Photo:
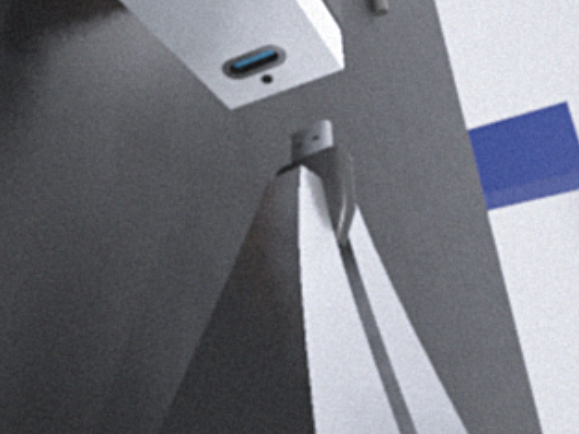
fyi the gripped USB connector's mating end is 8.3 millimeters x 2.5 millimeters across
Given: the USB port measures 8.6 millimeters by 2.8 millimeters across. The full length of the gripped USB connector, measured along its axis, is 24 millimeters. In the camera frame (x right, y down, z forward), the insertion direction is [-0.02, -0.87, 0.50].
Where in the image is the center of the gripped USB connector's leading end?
(310, 129)

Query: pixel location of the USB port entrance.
(253, 62)

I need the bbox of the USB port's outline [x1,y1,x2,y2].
[229, 49, 279, 74]

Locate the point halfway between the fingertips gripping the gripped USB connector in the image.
(312, 187)

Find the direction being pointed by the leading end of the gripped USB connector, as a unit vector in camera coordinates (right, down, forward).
[-0.02, -0.87, 0.50]

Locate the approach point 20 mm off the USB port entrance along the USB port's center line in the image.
(254, 173)

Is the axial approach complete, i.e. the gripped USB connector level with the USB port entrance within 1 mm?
Yes

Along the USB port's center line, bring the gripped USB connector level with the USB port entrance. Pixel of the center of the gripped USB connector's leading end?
(310, 128)

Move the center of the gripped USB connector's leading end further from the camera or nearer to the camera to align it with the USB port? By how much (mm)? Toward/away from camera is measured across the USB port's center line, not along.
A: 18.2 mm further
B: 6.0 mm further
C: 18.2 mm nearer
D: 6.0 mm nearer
C

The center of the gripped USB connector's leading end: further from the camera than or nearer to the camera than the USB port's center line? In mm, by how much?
Further, 18.2 mm

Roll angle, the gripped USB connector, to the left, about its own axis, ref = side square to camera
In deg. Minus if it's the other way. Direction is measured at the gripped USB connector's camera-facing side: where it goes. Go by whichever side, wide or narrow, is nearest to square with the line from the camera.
34

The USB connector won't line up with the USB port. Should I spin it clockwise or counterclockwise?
Spin it 11° clockwise.

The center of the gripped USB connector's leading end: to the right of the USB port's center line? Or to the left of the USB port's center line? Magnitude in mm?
Right, 9.0 mm
